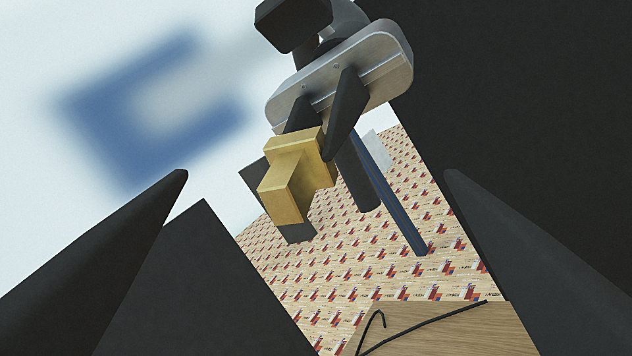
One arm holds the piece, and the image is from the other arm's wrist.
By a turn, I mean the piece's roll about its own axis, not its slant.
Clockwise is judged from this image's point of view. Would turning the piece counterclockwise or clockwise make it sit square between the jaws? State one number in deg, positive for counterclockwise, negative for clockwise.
15
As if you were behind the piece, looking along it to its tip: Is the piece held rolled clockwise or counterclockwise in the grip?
counterclockwise
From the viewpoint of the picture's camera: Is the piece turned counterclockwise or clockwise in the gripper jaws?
clockwise
